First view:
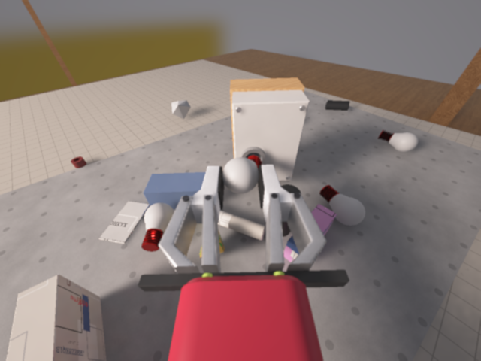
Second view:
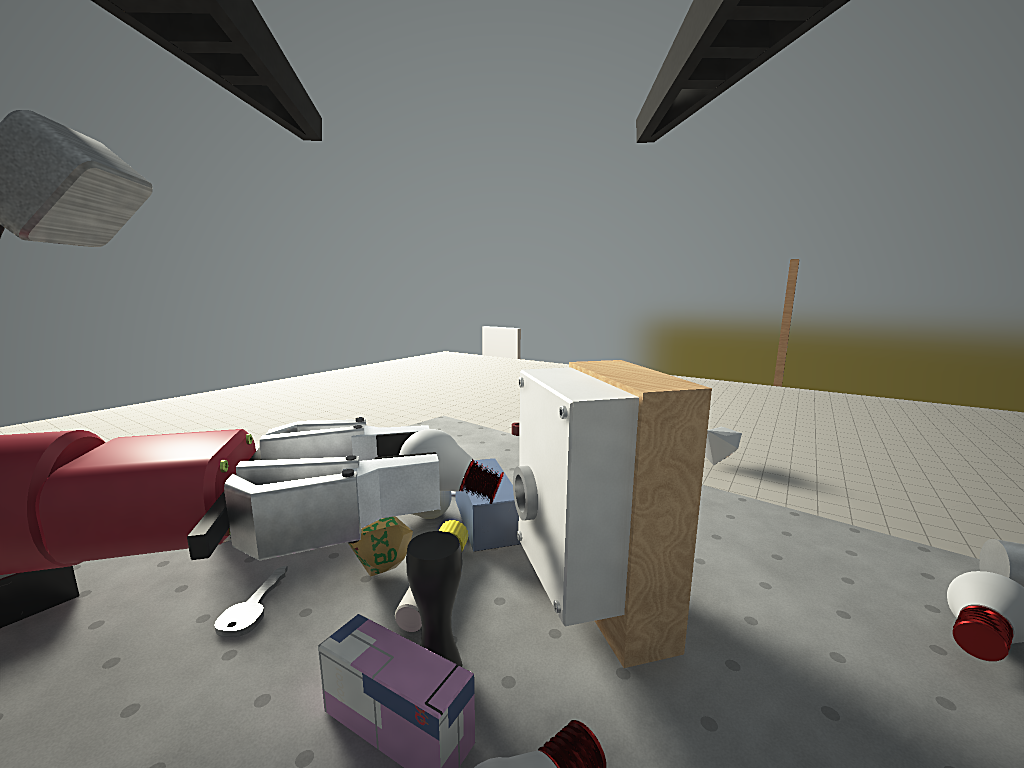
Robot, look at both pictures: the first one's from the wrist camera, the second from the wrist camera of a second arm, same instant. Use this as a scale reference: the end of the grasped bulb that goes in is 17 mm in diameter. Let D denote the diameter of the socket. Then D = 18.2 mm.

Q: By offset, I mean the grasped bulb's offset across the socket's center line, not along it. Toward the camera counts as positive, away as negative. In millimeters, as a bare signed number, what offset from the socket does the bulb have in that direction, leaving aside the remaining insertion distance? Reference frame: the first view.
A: 3.8
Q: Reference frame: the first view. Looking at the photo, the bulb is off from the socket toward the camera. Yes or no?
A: Yes
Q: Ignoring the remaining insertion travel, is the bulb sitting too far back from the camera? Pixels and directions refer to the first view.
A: No.
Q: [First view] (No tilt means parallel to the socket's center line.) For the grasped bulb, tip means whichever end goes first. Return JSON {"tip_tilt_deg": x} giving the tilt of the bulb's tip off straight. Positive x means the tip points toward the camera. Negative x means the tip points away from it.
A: {"tip_tilt_deg": -24}
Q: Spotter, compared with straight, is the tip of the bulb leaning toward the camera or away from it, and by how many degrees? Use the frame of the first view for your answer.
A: Away from the camera, 24°
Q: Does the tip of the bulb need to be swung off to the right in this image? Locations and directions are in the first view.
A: No.
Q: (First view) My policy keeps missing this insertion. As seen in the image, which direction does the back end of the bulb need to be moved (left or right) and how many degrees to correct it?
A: Right, 20 degrees
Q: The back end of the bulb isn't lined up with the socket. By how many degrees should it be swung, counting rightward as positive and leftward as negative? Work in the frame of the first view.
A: +20°
